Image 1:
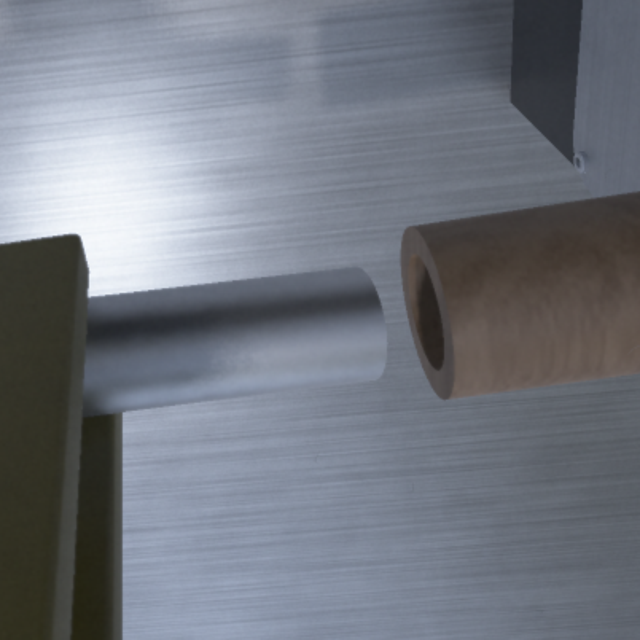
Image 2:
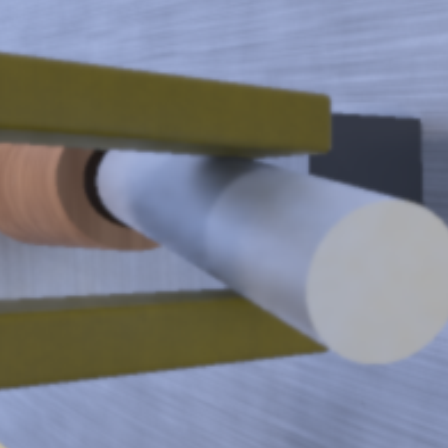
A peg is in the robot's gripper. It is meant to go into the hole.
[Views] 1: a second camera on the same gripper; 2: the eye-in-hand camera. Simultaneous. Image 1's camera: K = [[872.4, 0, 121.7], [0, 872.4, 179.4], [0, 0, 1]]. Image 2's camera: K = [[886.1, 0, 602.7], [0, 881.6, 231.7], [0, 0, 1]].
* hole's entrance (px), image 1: (425, 311)
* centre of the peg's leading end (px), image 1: (363, 323)
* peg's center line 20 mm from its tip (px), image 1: (218, 340)
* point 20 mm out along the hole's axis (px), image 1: (277, 333)
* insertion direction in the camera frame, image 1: [0.98, -0.16, -0.08]
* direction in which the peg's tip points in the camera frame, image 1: [0.99, -0.10, 0.11]
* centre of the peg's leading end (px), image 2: (151, 181)
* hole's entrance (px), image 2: (135, 181)
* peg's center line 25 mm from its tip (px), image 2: (199, 201)
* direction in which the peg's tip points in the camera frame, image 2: [-0.65, -0.16, 0.75]
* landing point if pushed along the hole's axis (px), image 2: (130, 182)
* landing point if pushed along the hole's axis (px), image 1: (426, 313)
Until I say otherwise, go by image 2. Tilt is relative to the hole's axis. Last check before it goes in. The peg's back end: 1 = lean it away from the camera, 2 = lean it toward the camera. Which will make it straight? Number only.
1
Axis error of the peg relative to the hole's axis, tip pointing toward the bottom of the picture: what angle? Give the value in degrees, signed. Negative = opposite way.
-8
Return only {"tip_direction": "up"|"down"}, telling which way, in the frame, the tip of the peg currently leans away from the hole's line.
{"tip_direction": "up"}
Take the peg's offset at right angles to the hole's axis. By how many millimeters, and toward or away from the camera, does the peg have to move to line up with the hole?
0.7 mm away from the camera.
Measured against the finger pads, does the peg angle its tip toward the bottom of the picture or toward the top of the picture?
up
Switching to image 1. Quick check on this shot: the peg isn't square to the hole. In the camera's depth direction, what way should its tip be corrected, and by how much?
Toward the camera, 11°
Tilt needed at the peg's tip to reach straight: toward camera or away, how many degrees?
Toward, 11°
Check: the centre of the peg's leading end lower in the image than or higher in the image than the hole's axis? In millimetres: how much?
0.3 mm lower
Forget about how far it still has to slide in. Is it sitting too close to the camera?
Yes
